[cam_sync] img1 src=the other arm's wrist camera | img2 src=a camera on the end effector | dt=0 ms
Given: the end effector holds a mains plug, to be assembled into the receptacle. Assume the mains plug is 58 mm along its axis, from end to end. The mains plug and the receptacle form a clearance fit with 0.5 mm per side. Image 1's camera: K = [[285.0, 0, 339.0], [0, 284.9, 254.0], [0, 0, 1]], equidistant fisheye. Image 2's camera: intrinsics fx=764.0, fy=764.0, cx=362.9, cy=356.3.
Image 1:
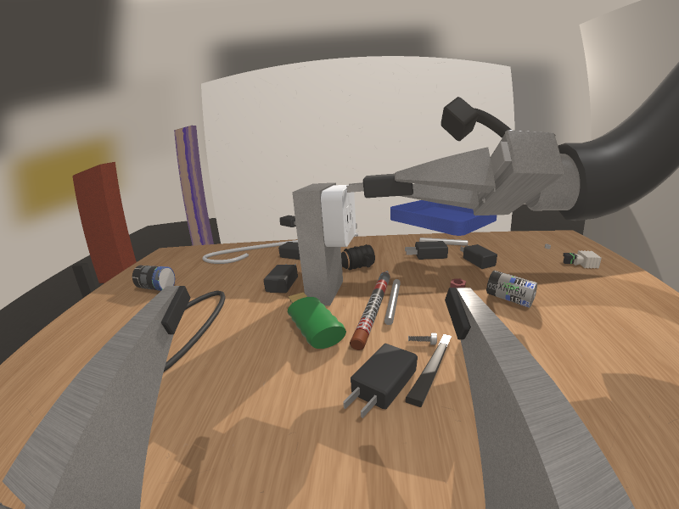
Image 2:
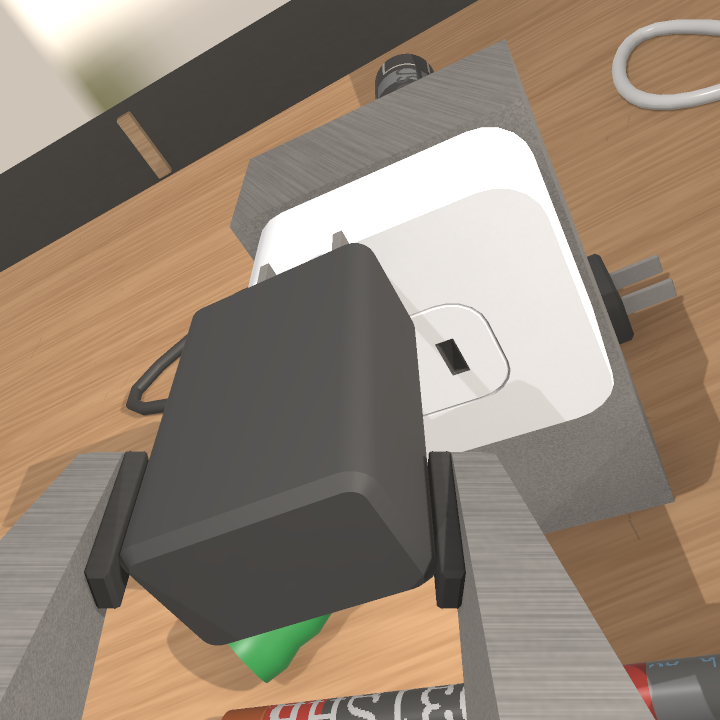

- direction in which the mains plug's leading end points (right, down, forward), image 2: [0.00, -0.61, 0.79]
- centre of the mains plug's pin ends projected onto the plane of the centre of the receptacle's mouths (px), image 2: (311, 256)
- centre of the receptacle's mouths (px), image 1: (349, 217)
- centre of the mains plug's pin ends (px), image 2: (310, 263)
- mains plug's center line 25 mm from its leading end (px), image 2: (299, 363)
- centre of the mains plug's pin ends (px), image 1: (347, 188)
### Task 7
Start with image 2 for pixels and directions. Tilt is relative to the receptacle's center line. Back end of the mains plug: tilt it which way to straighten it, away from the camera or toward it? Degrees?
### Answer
Away from the camera, 4°
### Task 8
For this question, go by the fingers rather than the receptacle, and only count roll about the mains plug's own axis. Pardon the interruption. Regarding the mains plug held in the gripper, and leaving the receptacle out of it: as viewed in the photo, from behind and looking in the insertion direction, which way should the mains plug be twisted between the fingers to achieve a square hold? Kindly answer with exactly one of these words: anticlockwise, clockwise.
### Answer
clockwise
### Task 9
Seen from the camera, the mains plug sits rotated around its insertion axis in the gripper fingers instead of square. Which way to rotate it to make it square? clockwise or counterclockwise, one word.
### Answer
clockwise
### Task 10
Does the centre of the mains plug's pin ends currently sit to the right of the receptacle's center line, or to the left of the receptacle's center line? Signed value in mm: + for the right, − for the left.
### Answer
-19
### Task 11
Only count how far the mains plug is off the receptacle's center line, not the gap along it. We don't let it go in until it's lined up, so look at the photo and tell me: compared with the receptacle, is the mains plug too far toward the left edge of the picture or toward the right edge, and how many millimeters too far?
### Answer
Toward the left edge, 19 mm
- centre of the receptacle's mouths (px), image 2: (419, 368)
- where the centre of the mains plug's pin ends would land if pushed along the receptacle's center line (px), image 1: (345, 188)
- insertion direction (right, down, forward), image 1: [-0.97, -0.02, 0.25]
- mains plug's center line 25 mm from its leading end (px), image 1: (375, 185)
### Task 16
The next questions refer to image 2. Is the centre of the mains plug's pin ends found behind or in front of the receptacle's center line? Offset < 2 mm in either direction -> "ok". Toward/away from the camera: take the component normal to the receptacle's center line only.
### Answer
in front
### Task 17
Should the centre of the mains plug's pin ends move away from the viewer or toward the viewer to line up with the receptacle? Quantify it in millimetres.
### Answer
23 mm away
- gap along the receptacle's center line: 2 mm
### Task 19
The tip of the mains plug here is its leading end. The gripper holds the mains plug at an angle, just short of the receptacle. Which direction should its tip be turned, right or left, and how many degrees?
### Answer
Right, 2 degrees
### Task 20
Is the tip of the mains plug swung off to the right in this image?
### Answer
No.
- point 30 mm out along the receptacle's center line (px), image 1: (380, 217)
